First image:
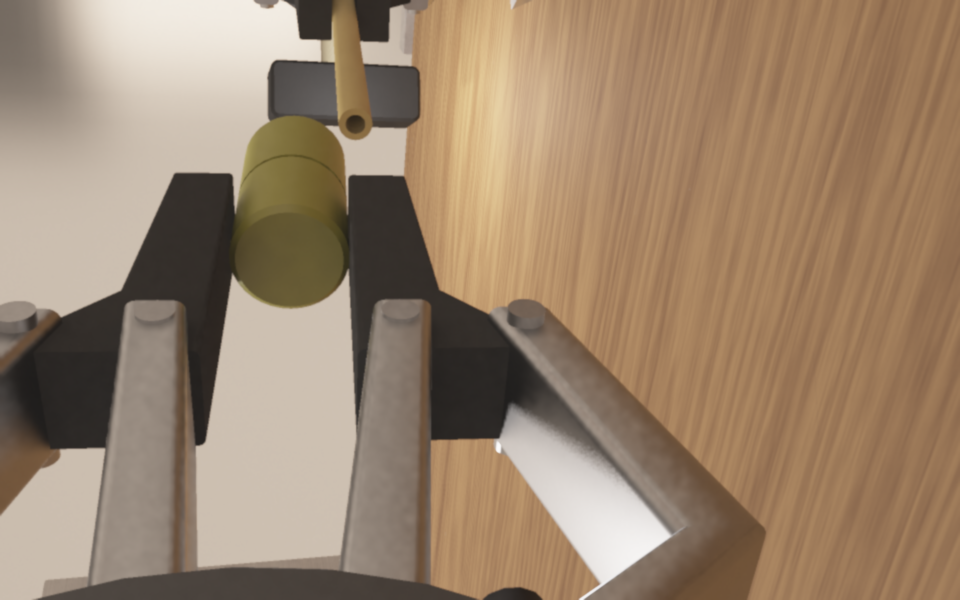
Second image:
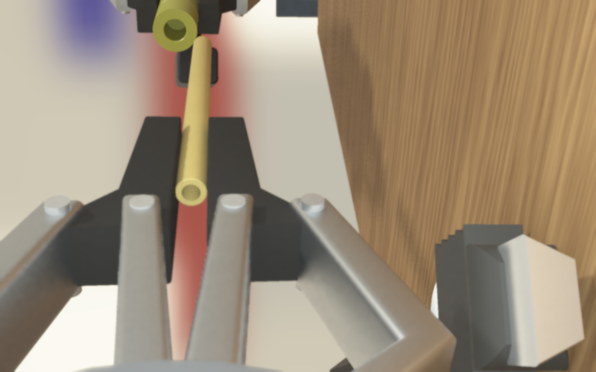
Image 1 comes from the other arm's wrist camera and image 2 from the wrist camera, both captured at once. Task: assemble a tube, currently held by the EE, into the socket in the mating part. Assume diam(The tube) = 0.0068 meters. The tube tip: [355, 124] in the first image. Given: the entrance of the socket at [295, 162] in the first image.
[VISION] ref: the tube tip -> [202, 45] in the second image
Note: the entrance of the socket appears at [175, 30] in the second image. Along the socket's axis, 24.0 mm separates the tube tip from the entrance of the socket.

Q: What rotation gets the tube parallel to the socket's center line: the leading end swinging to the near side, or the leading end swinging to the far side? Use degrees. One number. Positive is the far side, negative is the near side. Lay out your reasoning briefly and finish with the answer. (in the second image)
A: Leading end at [202, 45]
50 mm back along its center line: [199, 91]
If it were straight, that would be at [200, 94]
The difference has a component of 3.2 px to the near side
At about 3.07 px/mm, that's 3.2 / 3.07 = 1.0 mm
Its tail end leans asin(1.0 / 50) = 1° that way, so its leading end points to the far side
Answer: -1

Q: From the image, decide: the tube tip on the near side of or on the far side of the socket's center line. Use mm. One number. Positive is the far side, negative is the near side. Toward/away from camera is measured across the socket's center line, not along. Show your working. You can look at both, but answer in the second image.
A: Leading end at [202, 45], socket at [175, 30]
Gap along the axis ≈ 24.0 mm
Pushed straight in, it lands at [203, 27]
Its miss has a component of 7.5 px to the near side
Scale that way ≈ 2.41 px/mm
Offset = 7.5 / 2.41 = 3.1 mm
Answer: -3.1

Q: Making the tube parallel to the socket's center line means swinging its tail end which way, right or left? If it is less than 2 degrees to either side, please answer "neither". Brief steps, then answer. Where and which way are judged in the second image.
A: Leading end at [202, 45]
50 mm back along its center line: [199, 91]
If it were straight, that would be at [200, 94]
The difference has a component of 1.6 px left
At about 3.32 px/mm, that's 1.6 / 3.32 = 0.5 mm
Its tail end leans asin(0.5 / 50) = 1° that way, so its leading end points right
Answer: neither

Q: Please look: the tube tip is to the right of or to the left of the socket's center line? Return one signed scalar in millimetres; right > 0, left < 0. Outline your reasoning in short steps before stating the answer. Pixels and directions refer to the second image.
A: Leading end at [202, 45], socket at [175, 30]
Gap along the axis ≈ 24.0 mm
Pushed straight in, it lands at [203, 27]
Its miss has a component of 27.9 px right
Scale that way ≈ 2.5 px/mm
Offset = 27.9 / 2.5 = 11.2 mm
Answer: 11.2
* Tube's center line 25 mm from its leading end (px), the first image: [351, 86]
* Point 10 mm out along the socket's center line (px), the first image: [296, 141]
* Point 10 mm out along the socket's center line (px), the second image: [173, 37]
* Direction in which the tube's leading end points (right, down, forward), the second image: [-0.10, -0.47, 0.88]
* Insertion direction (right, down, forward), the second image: [-0.11, -0.49, 0.87]
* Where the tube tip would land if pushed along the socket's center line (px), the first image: [359, 171]
